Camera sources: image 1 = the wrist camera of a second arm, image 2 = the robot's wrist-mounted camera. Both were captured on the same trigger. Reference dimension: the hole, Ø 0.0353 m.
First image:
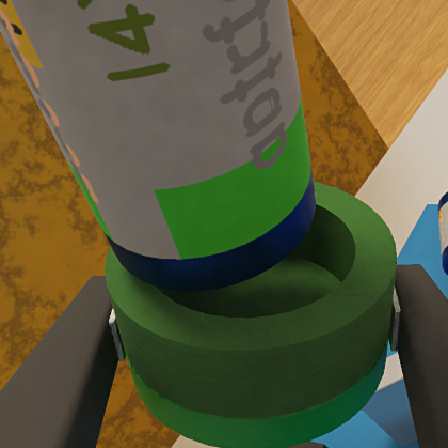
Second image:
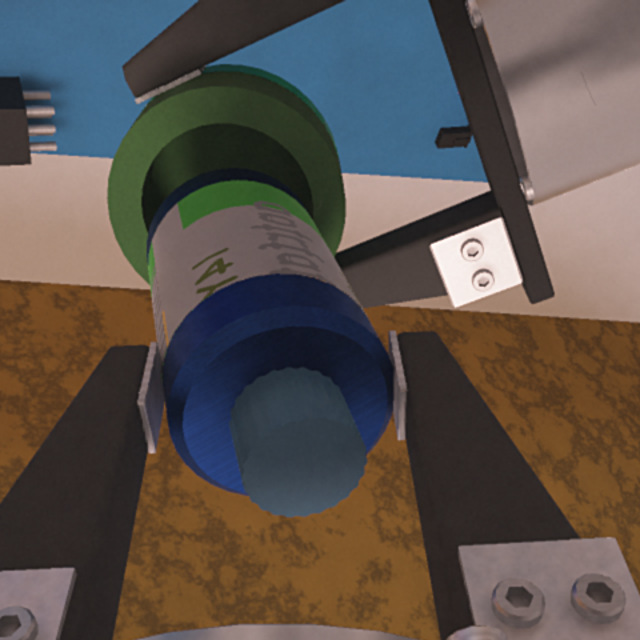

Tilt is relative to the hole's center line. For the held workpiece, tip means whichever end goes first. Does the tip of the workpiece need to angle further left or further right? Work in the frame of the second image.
Further right

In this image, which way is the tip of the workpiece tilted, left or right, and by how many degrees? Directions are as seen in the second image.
Left, 12 degrees

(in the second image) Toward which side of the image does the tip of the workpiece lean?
Left

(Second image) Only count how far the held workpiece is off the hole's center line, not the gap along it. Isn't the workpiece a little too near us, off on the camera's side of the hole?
No

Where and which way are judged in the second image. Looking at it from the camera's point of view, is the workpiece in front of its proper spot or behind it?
behind

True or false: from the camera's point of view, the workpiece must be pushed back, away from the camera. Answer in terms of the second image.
False

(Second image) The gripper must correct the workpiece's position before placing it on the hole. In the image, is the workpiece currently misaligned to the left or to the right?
To the right
